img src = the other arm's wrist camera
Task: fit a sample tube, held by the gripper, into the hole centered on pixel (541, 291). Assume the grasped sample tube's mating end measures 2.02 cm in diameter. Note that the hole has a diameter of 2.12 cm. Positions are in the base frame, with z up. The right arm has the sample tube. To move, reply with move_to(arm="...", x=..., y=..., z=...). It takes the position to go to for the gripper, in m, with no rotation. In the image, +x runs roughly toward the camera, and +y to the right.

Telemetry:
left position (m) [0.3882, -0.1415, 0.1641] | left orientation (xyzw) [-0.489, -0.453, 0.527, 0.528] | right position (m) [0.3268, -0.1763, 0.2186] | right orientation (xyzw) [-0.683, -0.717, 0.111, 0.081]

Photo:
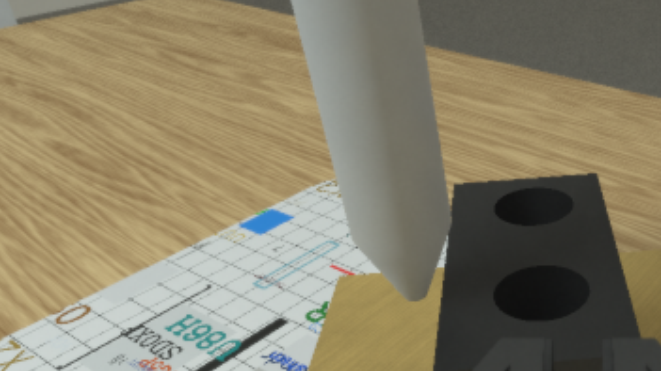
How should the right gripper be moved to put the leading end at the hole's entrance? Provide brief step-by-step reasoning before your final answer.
Now at [0.3268, -0.1763, 0.2186]
Move by [-0.0010, 0.0272, -0.0018]
x: 0.3268 - 0.0010 = 0.3258
y: -0.1763 + 0.0272 = -0.1491
z: 0.2186 - 0.0018 = 0.2168
Answer: move_to(arm="right", x=0.3258, y=-0.1491, z=0.2168)
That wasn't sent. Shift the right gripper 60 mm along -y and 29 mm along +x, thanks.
move_to(arm="right", x=0.3558, y=-0.2363, z=0.2186)
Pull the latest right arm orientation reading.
[-0.683, -0.717, 0.111, 0.081]
